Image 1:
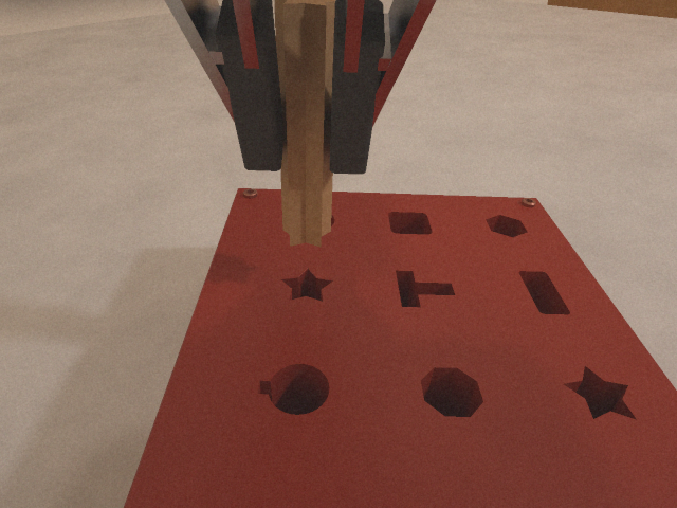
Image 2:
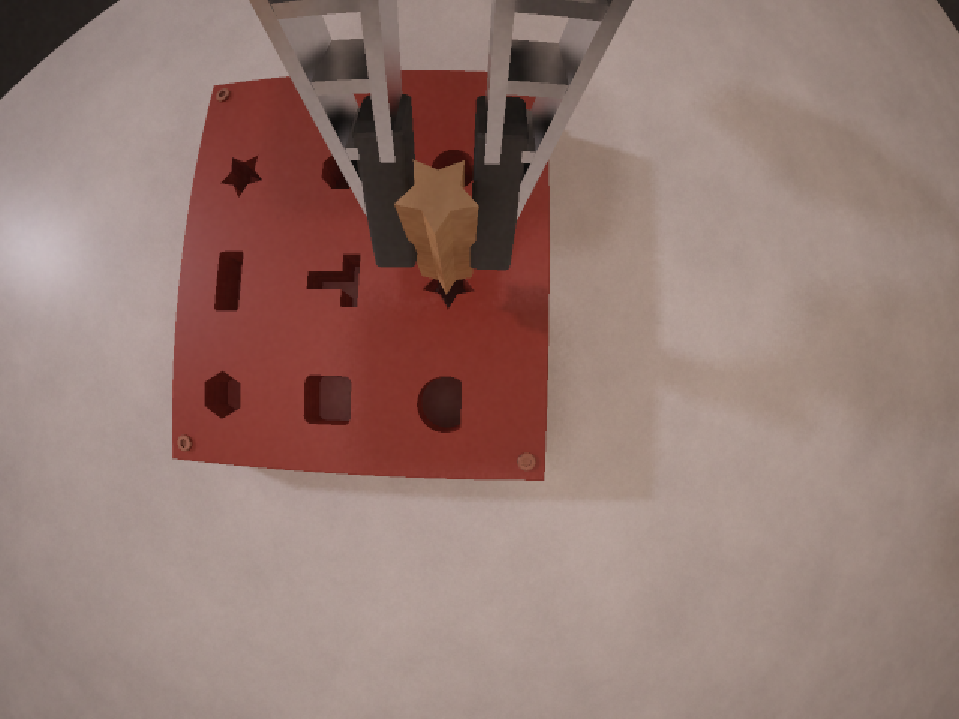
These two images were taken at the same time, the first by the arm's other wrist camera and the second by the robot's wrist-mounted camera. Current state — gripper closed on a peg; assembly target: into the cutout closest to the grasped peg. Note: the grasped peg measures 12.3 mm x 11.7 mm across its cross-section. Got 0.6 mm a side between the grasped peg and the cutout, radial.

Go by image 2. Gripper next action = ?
It's lined up and straight, so push it straight in.
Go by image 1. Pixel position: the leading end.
[306, 234]
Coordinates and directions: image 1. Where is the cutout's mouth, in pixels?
[306, 285]
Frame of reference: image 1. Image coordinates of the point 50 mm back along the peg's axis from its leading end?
[306, 14]
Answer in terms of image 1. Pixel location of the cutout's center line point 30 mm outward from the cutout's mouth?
[306, 188]
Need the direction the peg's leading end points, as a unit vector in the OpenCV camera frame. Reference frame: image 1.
[-0.04, 0.81, 0.59]
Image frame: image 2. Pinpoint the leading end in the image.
[447, 268]
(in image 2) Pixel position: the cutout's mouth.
[448, 281]
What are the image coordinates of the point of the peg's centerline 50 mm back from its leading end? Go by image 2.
[437, 197]
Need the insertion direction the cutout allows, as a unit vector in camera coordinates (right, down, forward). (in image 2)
[-0.03, 0.04, 1.00]
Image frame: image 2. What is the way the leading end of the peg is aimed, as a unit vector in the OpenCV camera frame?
[-0.03, 0.04, 1.00]
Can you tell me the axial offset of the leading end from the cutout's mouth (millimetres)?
16.8 mm
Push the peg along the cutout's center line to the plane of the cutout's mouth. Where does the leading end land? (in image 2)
[449, 281]
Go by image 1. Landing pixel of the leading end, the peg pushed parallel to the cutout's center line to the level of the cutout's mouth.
[306, 285]
